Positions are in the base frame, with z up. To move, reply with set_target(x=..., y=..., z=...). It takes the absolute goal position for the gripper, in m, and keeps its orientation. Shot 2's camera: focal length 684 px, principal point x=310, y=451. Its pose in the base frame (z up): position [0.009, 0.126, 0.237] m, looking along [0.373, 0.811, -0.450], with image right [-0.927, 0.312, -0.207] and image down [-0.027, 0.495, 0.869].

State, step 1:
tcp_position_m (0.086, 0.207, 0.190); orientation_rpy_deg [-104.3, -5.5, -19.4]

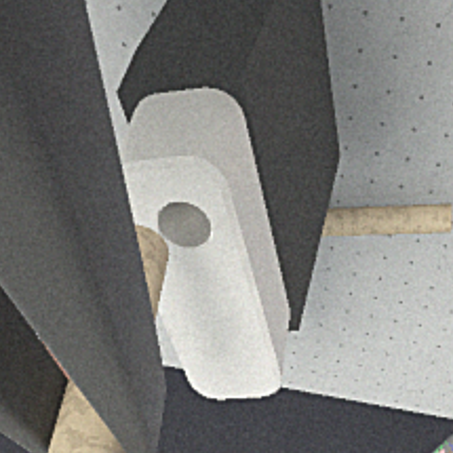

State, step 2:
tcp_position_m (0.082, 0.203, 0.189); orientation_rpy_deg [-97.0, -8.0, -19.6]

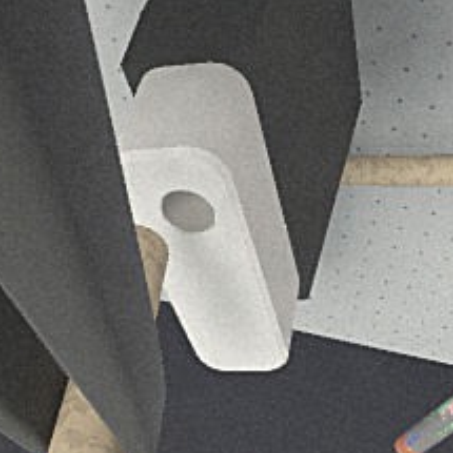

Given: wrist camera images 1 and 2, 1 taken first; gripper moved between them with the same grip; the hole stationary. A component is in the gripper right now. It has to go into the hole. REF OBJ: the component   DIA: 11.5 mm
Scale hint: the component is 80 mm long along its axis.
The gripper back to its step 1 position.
set_target(x=0.086, y=0.207, z=0.190)
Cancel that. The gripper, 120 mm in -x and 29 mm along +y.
set_target(x=-0.038, y=0.232, z=0.189)
